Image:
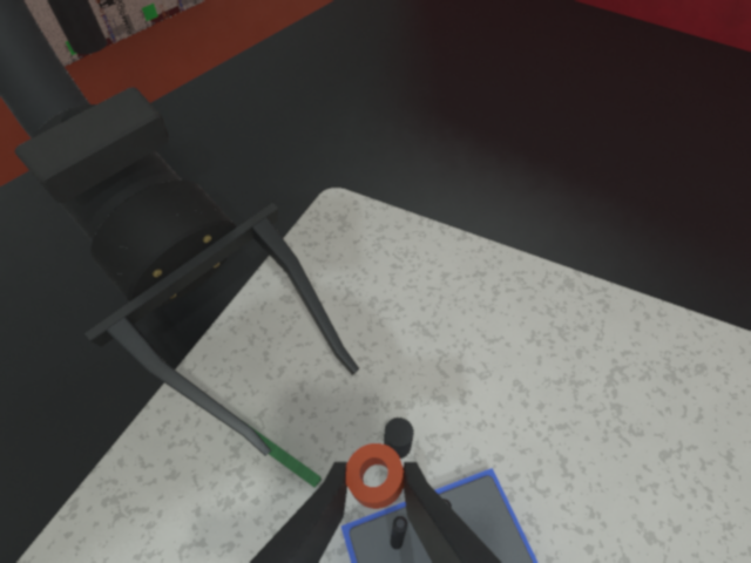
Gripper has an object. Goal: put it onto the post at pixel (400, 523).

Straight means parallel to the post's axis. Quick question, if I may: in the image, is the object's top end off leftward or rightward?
It is off 9° leftward.
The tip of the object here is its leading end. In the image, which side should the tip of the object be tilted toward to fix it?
Left
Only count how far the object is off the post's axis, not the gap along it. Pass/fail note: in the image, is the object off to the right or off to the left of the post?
Off to the left
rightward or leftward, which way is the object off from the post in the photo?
leftward
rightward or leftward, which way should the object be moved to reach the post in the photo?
rightward
